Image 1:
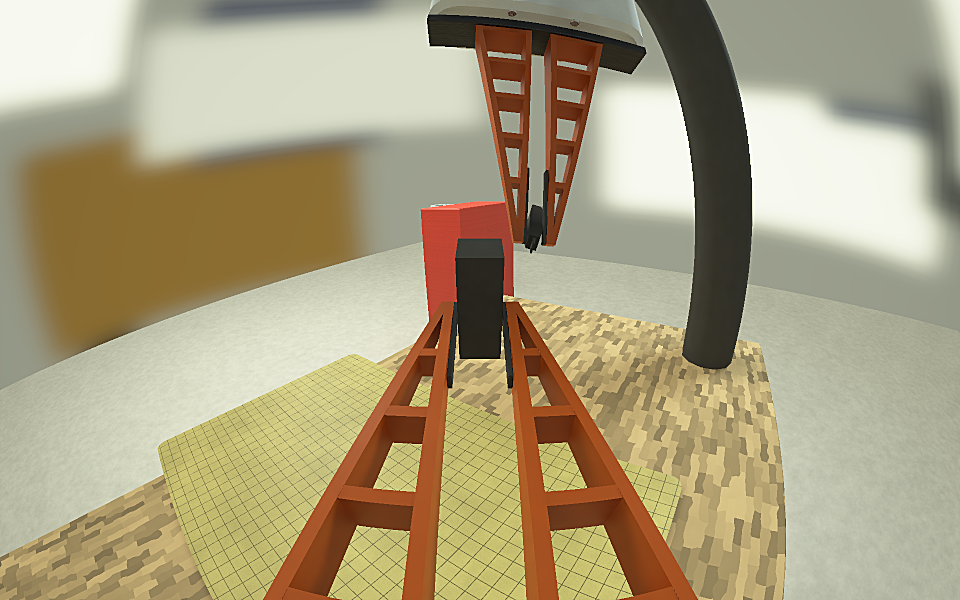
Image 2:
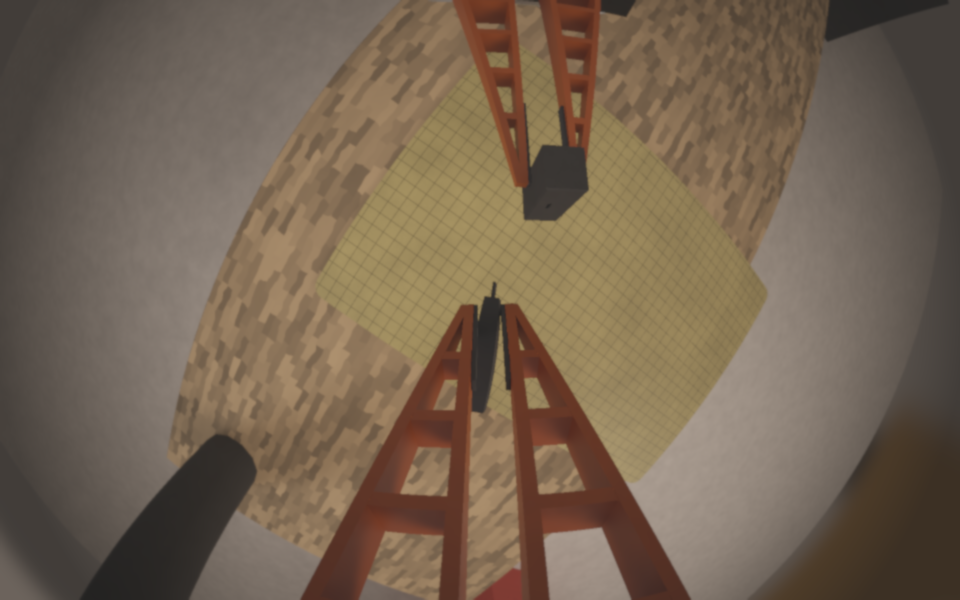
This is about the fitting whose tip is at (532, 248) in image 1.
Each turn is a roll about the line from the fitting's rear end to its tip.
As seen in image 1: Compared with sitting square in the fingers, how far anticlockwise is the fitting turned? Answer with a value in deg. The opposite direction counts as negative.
-7.1

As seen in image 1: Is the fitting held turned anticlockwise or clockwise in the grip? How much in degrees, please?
7.1° clockwise

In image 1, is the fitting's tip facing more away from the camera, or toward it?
toward

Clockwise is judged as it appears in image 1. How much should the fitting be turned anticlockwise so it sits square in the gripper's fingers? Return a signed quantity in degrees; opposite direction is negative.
7.1
